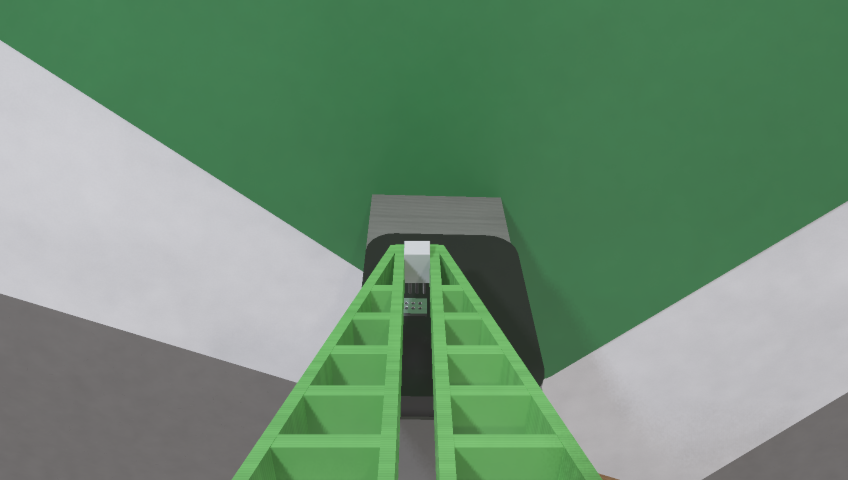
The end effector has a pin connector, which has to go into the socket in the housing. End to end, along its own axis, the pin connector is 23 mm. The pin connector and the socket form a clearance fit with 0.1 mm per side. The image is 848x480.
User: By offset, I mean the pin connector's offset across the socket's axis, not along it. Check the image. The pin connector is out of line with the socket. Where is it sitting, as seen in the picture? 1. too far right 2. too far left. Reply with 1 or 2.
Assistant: 1

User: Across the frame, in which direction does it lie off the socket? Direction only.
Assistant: right

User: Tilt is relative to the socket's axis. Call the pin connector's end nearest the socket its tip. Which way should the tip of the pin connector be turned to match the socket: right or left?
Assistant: Left

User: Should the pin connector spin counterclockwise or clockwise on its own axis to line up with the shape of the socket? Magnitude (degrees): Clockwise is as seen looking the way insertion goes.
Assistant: 0 degrees

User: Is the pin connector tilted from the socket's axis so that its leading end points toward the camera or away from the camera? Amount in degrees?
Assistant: away, 8 degrees

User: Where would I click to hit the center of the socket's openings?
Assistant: (413, 305)

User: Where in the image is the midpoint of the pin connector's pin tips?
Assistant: (417, 290)

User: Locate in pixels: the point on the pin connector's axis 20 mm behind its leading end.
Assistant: (417, 253)

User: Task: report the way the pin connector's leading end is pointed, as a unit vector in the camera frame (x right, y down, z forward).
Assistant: [0.00, 0.69, 0.72]

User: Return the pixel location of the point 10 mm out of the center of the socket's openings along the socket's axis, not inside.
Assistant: (413, 286)

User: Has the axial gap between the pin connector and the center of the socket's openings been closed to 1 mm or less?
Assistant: no

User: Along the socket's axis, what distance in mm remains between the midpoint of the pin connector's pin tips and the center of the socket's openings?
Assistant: 8.1 mm

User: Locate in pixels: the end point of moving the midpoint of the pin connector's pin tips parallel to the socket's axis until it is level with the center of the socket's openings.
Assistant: (416, 305)
